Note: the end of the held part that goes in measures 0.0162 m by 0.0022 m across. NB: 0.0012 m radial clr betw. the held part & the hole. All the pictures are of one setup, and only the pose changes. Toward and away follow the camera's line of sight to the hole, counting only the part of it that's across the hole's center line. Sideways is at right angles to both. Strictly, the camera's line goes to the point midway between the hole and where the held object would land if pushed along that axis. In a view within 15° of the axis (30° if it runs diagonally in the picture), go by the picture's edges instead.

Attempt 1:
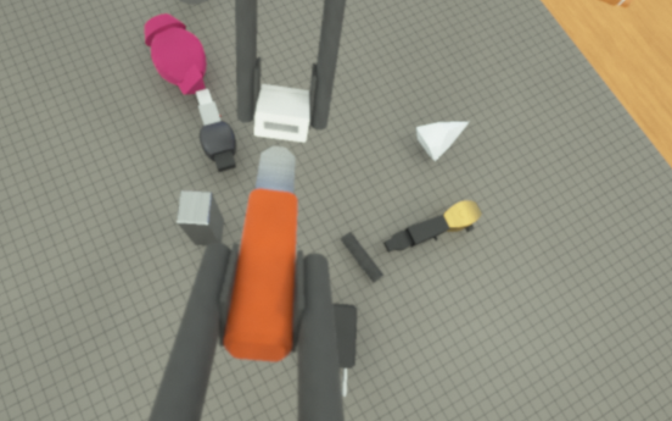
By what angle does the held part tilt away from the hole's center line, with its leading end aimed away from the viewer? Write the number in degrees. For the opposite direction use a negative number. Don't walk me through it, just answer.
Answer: 0
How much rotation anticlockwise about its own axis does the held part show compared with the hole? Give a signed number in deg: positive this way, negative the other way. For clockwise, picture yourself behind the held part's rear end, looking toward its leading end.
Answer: 0
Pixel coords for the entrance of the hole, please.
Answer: (281, 127)

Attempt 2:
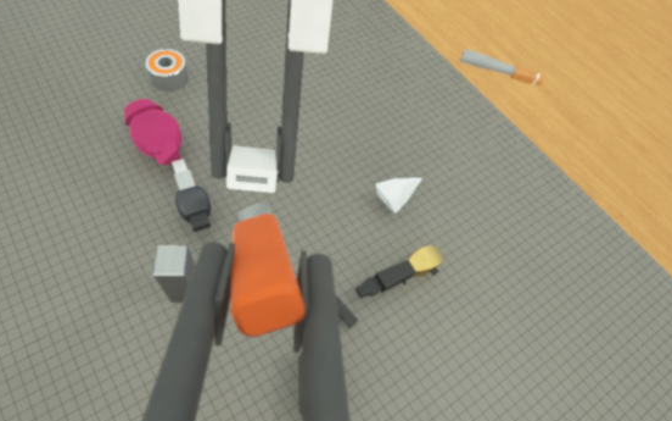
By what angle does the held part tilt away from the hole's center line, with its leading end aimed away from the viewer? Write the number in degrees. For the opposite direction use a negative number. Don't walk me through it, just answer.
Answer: 13
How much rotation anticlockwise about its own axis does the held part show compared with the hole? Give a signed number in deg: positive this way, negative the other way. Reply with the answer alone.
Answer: 22
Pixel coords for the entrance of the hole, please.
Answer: (251, 179)

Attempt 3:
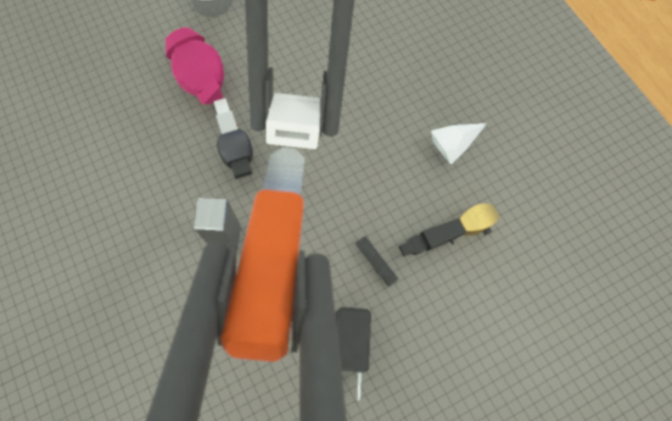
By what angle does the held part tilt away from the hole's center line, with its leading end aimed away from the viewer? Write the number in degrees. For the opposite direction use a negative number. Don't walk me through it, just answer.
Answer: 0
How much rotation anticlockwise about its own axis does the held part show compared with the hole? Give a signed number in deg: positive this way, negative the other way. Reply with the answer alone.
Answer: 2
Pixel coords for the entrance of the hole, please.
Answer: (292, 135)

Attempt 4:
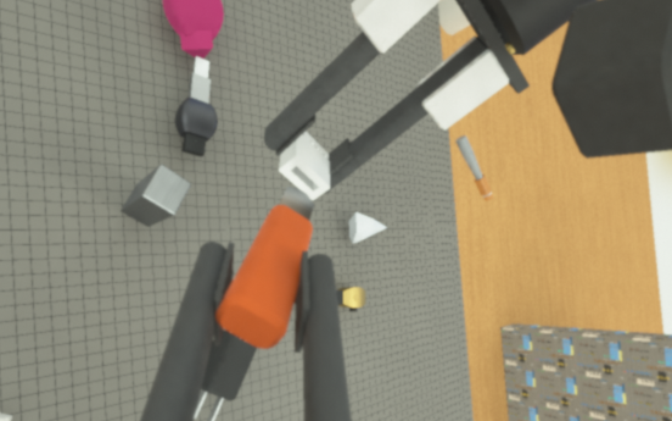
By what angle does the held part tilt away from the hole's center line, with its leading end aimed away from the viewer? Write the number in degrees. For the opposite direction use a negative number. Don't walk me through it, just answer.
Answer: 18
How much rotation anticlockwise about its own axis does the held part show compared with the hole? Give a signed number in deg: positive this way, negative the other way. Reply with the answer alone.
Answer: 16
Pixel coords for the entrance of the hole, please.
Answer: (305, 179)

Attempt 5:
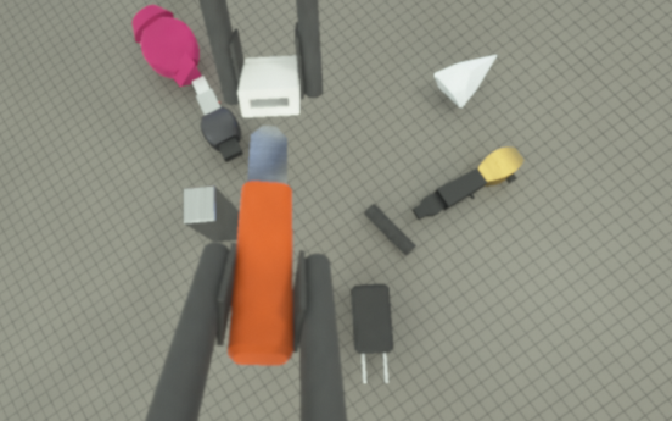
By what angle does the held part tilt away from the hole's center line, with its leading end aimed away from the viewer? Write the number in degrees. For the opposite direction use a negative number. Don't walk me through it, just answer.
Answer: -5
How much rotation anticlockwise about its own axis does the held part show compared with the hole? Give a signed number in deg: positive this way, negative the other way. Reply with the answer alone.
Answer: -10
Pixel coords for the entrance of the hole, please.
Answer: (269, 102)

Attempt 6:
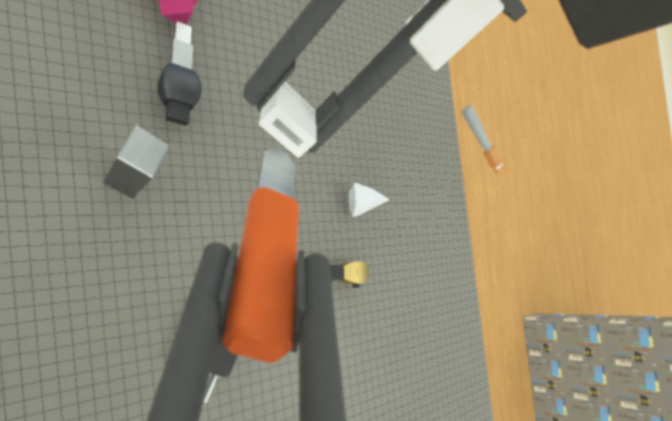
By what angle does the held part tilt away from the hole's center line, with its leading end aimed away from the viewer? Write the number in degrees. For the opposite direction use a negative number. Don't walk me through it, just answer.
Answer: 1
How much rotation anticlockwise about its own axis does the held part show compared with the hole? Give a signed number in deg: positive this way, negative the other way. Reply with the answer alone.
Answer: 17
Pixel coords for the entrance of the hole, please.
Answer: (287, 132)

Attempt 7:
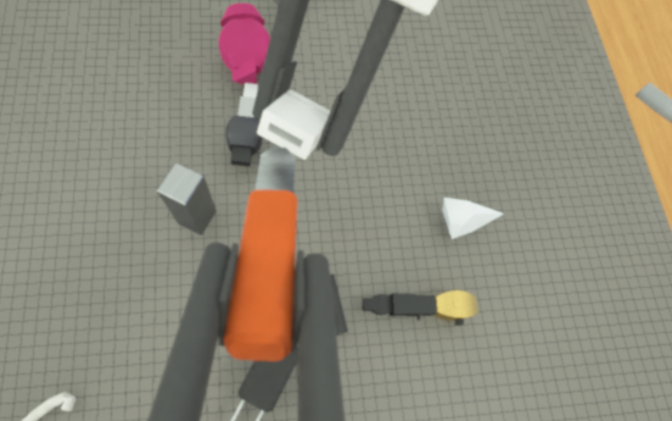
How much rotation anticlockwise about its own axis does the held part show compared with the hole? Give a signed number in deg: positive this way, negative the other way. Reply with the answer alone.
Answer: 17
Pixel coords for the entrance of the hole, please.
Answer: (285, 135)

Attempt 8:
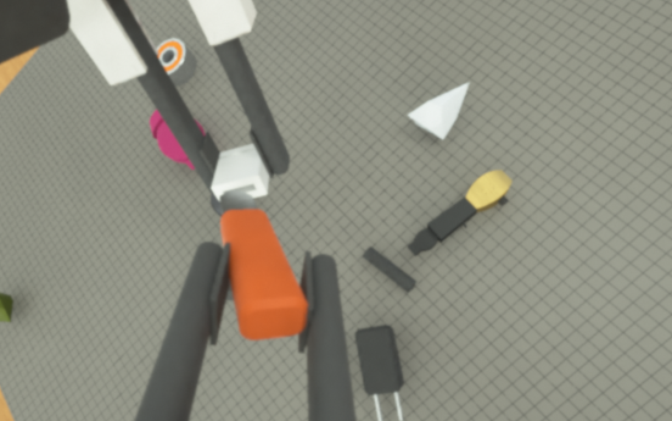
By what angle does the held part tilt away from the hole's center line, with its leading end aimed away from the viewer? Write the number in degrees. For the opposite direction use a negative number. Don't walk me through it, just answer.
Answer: 23
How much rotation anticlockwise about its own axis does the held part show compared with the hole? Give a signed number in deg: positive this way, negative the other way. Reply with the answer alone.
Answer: -24
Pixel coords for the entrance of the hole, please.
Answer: (239, 190)
